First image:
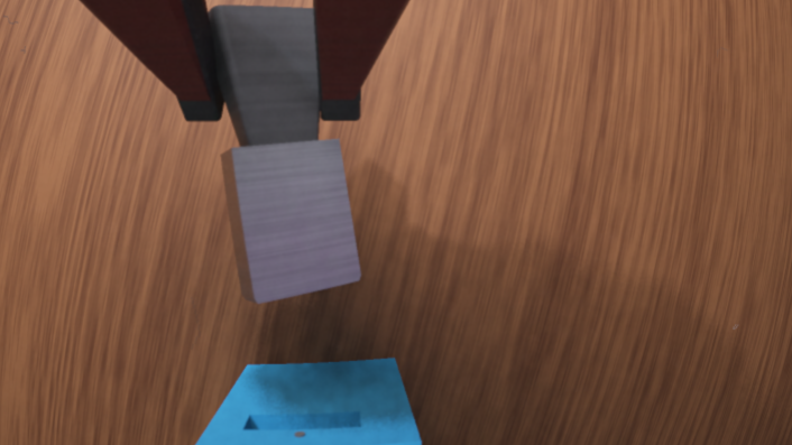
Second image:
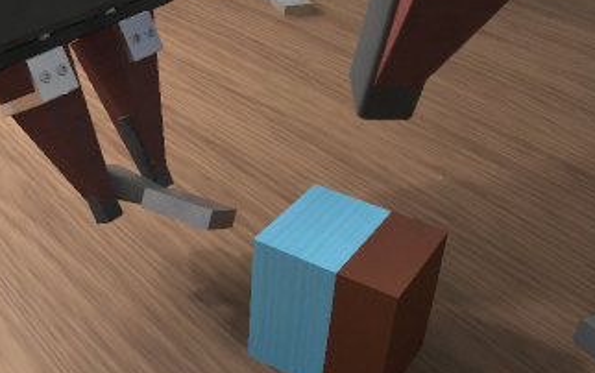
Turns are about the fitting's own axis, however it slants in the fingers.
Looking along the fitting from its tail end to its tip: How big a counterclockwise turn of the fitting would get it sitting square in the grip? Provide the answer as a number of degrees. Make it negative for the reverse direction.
-30
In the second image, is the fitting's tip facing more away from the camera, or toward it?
Toward
